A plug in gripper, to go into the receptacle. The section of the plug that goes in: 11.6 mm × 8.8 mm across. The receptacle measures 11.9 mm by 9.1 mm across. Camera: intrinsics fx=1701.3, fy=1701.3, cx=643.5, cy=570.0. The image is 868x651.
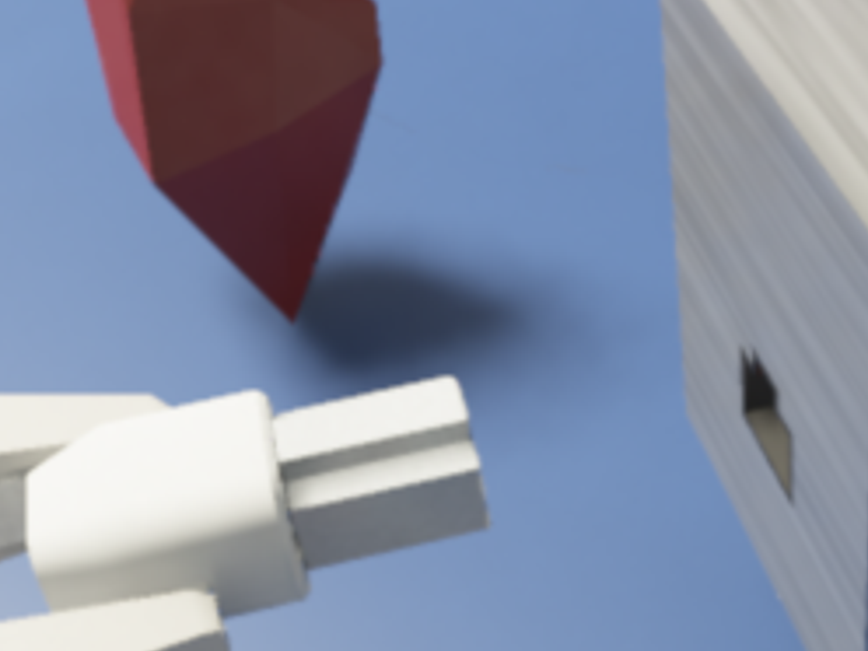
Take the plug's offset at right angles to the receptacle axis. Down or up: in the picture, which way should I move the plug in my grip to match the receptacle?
down

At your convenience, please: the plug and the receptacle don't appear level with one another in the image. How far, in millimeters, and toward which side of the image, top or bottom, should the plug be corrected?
Toward the bottom, 3.7 mm

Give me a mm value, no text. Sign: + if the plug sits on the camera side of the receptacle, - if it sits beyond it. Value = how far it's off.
7.6
